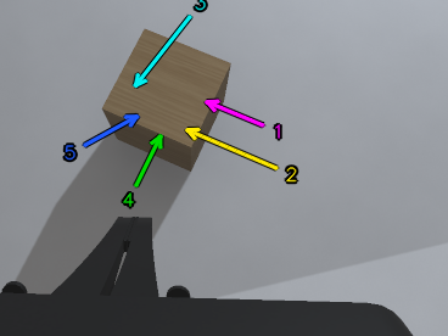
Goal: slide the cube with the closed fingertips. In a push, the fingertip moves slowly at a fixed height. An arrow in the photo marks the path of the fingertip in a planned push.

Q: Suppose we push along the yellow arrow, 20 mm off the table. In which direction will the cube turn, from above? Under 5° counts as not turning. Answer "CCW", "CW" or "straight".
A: CW

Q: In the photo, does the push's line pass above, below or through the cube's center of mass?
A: Below it

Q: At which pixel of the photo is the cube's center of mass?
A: [169, 104]

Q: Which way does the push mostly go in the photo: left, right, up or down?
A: left
